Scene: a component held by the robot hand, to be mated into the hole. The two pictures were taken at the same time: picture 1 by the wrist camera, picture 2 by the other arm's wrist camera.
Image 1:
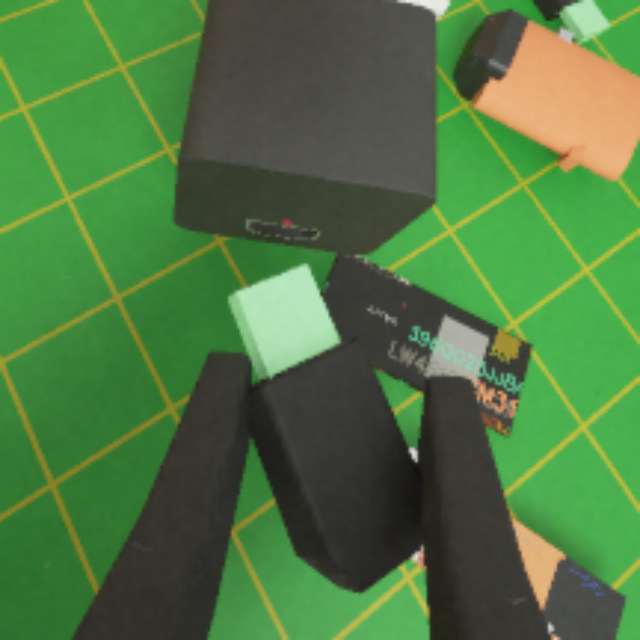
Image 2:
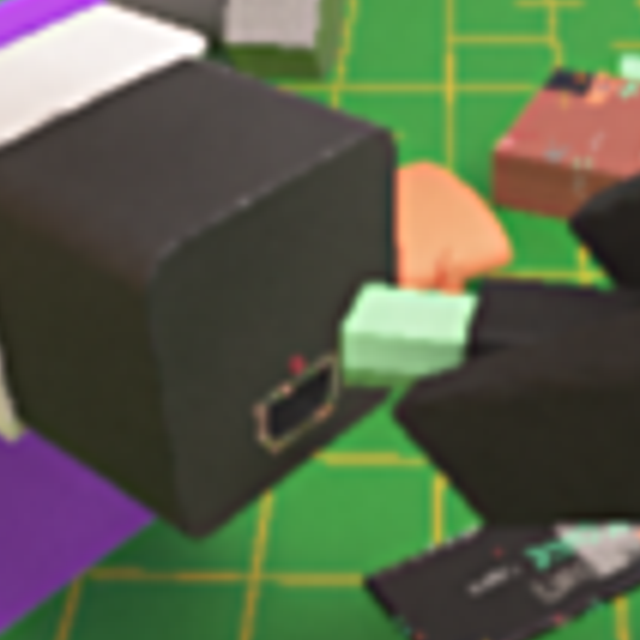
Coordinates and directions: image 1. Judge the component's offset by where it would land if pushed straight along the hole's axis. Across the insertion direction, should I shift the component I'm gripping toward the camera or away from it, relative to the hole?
I should shift it away from the camera.

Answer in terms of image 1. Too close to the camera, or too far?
Too close.

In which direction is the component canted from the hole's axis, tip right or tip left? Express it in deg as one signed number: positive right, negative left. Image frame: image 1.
-30

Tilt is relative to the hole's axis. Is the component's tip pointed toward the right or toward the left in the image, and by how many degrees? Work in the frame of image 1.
Toward the left, 30°

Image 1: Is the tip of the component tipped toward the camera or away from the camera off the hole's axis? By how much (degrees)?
Toward, 6 degrees

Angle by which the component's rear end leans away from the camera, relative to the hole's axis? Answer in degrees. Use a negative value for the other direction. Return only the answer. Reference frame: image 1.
6

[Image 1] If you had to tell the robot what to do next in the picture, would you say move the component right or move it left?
I'd say move it right.

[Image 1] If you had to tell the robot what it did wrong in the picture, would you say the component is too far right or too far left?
I'd say it's too far left.
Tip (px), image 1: (264, 282)
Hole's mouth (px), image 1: (281, 231)
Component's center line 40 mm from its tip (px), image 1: (369, 541)
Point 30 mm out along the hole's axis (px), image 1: (264, 390)
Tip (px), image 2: (352, 336)
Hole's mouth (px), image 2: (299, 405)
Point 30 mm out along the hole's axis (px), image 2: (478, 503)
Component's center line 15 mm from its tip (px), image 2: (481, 350)
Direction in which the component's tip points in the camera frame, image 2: [-0.98, -0.12, 0.13]
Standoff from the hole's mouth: 0.0148 m
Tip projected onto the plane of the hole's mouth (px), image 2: (261, 291)
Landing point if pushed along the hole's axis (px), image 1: (274, 196)

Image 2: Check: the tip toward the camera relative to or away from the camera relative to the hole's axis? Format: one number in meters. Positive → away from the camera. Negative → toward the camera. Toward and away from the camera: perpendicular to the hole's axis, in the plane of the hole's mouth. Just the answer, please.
-0.0189

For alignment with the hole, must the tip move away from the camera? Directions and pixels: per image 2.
Yes
